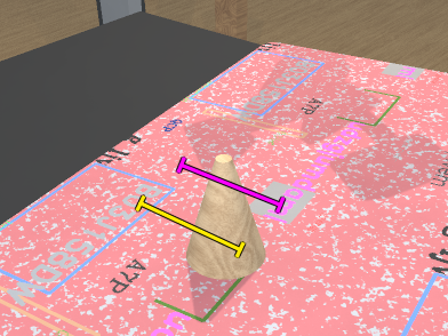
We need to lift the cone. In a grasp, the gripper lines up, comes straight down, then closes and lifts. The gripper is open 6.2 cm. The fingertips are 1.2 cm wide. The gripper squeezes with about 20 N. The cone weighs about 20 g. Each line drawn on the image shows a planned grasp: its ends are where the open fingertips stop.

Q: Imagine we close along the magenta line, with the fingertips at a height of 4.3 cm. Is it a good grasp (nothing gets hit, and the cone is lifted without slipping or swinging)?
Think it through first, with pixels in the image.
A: Open fingertips: [181, 165] and [280, 204]
Way in: clear.
The fingers overlap it by 1.5 cm from their tips.
Width at the pads: 1.6 cm
Once gripped, the pads press on it about 15° from head-on.
Weight: about 20 g
Center of mass: [225, 226], 0.2 cm horizontally from the middle of where it's gripped
The pads can hold that.
Answer: Yes.
